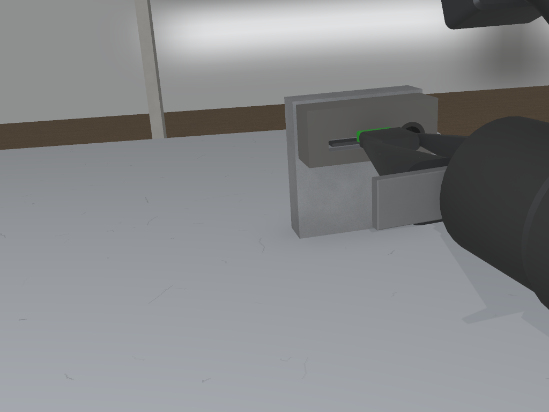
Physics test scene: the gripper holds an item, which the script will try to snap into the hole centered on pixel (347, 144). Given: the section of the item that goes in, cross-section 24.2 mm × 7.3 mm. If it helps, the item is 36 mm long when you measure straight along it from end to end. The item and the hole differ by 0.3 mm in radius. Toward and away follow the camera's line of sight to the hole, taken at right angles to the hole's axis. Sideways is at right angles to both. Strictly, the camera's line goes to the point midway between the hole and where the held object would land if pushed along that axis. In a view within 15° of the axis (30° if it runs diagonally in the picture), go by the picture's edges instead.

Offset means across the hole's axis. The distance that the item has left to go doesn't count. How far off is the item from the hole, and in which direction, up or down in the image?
13.8 mm up
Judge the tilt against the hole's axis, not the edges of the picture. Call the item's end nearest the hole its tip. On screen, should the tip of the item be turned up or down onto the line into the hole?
up
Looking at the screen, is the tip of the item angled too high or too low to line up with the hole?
Too low
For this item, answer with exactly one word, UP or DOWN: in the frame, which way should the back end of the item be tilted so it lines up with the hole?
DOWN
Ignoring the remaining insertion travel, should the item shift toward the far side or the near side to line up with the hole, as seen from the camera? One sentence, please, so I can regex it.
It should shift toward the near side.
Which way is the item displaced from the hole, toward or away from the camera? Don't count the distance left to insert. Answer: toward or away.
away
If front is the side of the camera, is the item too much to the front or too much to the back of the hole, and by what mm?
Too much to the back, 12.3 mm.
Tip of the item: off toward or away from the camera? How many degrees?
Toward, 4°
